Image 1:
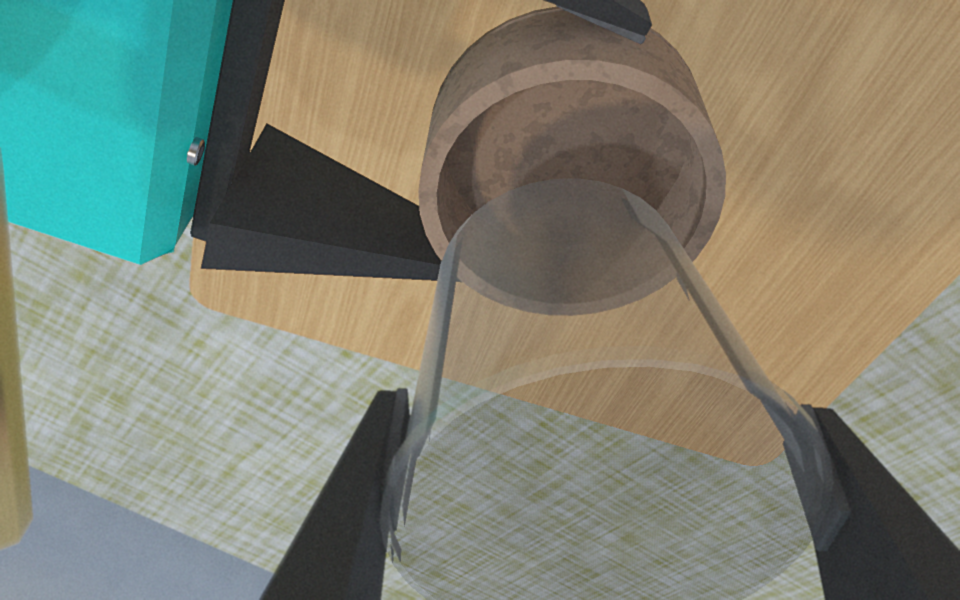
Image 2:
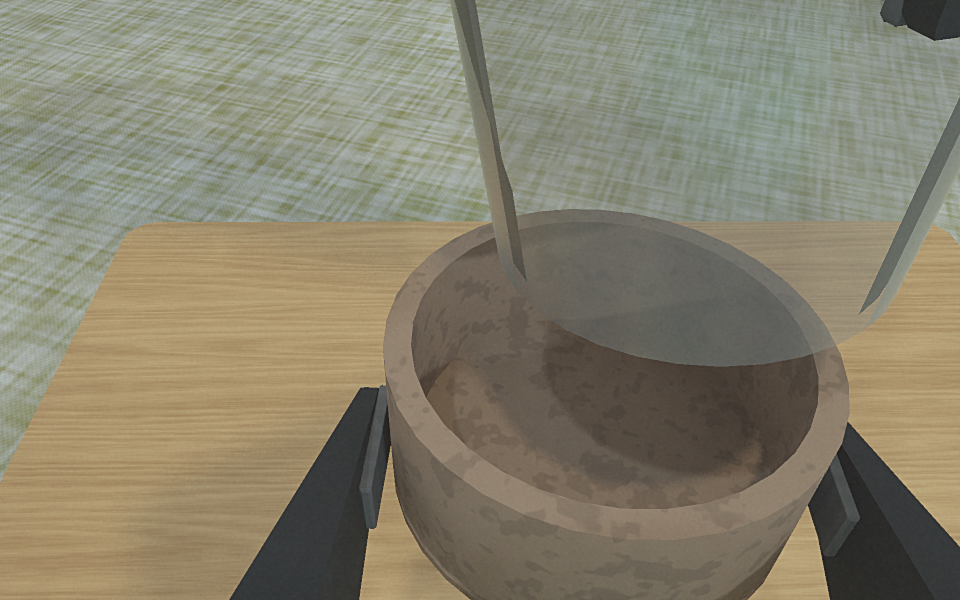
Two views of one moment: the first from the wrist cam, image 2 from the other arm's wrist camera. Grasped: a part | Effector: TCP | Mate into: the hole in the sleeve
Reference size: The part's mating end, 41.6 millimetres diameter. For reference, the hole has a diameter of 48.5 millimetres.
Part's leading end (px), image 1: (559, 286)
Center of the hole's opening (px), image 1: (569, 205)
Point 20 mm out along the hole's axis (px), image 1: (574, 276)
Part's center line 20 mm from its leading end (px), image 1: (573, 365)
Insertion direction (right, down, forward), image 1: [0.05, -0.67, 0.74]
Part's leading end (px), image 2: (689, 232)
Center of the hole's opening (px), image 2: (610, 336)
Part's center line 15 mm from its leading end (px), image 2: (705, 100)
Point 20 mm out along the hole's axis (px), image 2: (637, 198)
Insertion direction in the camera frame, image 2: [-0.03, 0.75, 0.66]
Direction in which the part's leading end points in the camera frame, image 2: [0.08, 0.77, 0.63]
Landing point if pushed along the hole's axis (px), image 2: (661, 336)
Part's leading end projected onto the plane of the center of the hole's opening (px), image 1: (556, 231)

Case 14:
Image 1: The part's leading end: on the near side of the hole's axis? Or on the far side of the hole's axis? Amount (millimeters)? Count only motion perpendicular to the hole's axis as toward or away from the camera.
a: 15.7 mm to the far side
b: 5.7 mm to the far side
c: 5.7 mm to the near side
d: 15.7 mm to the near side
b

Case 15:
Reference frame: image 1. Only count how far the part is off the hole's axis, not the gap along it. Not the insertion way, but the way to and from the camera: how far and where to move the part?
5.7 mm closer to the camera

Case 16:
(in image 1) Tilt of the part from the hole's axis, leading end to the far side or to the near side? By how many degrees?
4° to the far side

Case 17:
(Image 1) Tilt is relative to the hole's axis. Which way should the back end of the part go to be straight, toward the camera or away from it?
Away from the camera, by 4°.

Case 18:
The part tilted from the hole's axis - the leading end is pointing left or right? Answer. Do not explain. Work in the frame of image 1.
Left

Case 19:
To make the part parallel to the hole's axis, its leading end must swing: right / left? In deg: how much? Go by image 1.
5° right

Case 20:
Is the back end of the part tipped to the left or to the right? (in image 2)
left
